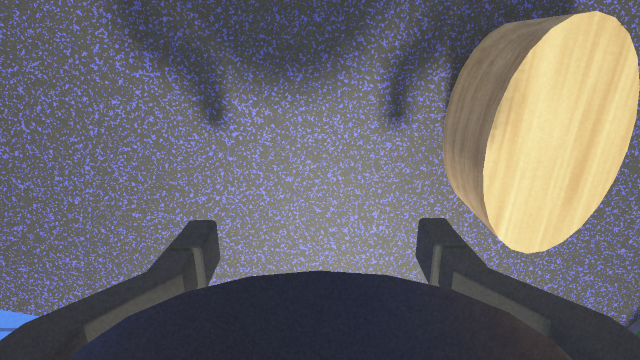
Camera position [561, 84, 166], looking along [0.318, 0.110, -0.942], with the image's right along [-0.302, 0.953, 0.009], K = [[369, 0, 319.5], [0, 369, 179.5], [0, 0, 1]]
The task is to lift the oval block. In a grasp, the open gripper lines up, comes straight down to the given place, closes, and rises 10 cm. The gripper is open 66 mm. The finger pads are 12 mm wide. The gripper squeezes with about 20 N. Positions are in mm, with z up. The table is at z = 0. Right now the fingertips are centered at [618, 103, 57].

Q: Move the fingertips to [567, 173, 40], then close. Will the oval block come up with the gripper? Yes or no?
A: Yes

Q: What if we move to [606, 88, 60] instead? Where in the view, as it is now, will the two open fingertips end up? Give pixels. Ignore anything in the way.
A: [179, 200] and [391, 198]

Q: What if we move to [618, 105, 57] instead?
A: [226, 242] and [424, 240]

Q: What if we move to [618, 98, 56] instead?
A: [204, 235] and [402, 233]

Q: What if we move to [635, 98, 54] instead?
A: [198, 274] and [384, 272]

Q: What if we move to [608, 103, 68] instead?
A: [216, 230] and [440, 227]

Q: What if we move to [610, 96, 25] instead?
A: [225, 180] and [387, 179]

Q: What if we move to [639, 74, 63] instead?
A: [114, 280] and [315, 278]
